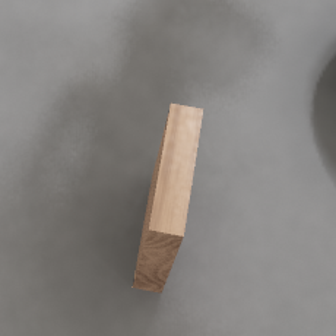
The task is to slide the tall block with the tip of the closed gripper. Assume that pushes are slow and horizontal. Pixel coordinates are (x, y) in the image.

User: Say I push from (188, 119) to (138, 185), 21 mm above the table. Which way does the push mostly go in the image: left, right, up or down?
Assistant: down

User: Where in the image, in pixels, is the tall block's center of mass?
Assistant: (165, 203)

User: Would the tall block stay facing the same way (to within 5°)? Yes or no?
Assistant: No
